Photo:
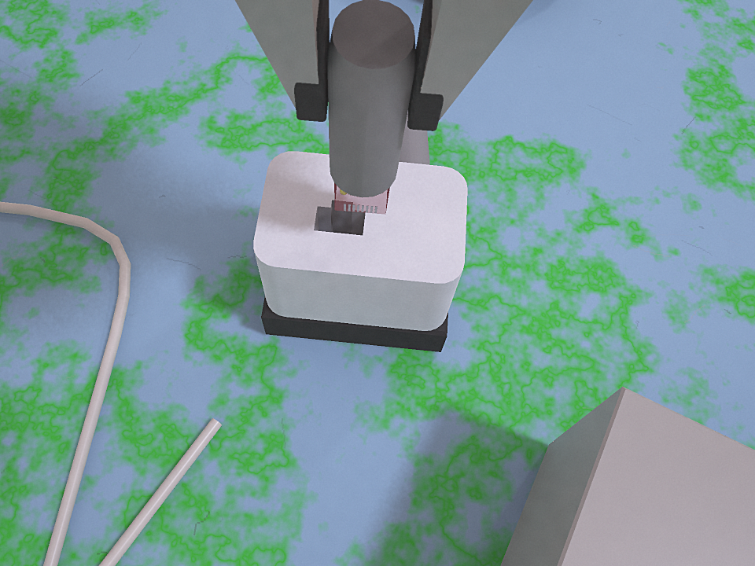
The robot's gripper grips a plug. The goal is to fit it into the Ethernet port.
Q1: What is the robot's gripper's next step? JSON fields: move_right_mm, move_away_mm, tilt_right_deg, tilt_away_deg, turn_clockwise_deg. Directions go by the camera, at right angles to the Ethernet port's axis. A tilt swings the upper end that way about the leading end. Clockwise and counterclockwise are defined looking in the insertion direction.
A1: {"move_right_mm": -4.9, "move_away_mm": 0.6, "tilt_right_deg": -1, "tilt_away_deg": 6, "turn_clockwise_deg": 2}
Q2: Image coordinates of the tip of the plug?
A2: [361, 199]
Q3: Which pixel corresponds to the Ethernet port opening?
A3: [339, 220]
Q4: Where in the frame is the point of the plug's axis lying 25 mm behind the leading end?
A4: [365, 142]
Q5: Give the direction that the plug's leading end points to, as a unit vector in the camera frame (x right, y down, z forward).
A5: [-0.06, 0.33, 0.94]
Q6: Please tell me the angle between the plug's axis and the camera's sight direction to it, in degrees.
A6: 26°
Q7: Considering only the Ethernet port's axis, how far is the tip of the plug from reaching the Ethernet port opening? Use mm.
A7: 10.7 mm
